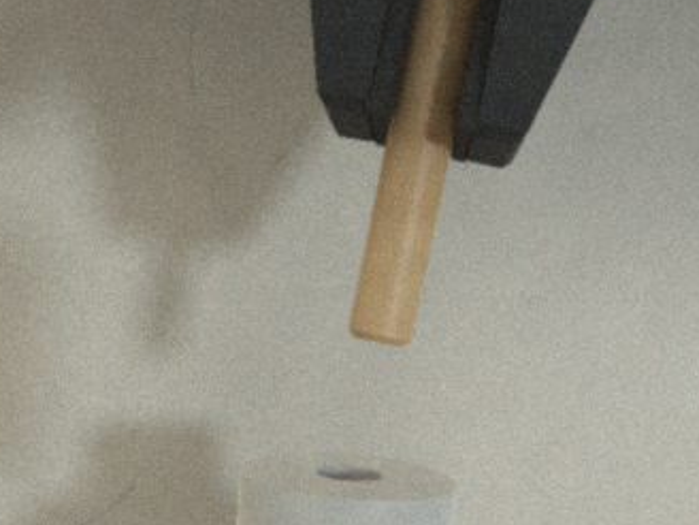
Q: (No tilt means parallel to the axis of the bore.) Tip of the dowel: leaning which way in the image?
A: Left
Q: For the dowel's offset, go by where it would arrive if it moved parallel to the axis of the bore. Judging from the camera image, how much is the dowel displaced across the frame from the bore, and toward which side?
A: 1.4 mm toward the right
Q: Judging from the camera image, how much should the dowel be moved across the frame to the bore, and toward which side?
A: 1.4 mm toward the left
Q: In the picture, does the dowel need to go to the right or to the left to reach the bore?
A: It needs to go to the left.
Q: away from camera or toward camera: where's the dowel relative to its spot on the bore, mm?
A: toward camera, 2.0 mm
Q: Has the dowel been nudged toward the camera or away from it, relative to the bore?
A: Toward it
